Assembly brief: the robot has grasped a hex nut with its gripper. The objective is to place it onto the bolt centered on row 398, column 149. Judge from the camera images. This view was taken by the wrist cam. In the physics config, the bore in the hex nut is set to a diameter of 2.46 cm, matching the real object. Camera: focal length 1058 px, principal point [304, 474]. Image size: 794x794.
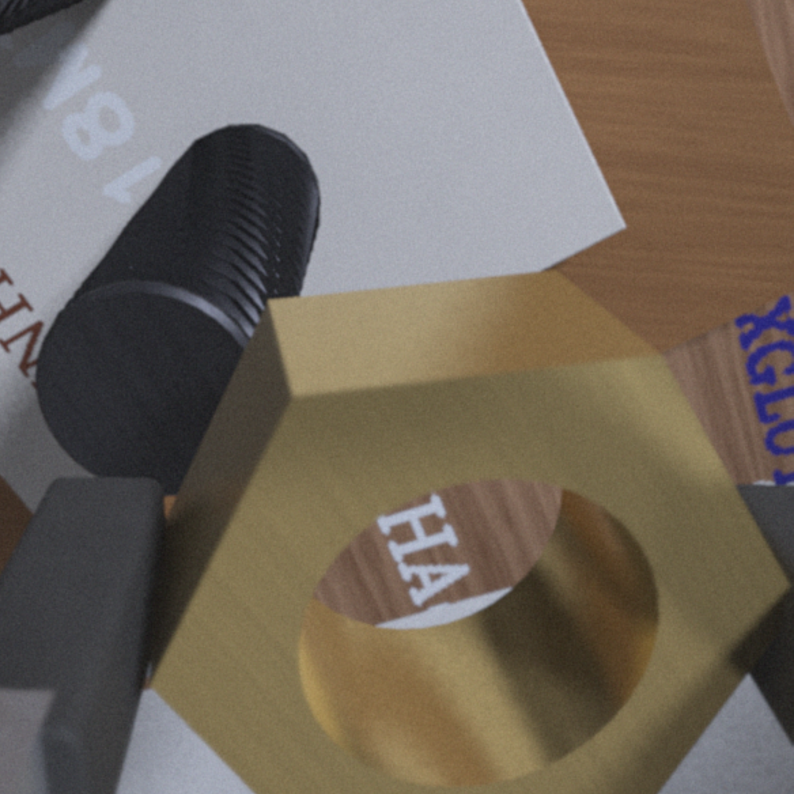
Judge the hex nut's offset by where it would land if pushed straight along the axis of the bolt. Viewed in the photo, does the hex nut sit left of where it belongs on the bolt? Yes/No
No

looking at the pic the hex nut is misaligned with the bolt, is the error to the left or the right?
to the right

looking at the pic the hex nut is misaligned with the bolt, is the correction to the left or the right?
to the left

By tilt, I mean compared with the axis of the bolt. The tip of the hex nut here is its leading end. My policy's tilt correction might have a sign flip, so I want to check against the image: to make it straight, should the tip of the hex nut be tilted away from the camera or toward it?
The tip should be tilted toward the camera.

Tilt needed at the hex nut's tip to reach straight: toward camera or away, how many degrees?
Toward, 7°

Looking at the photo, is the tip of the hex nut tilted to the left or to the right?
To the left.

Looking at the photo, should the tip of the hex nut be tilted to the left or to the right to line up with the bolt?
To the right.

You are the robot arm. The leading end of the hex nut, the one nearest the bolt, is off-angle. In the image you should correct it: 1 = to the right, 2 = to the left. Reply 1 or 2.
1
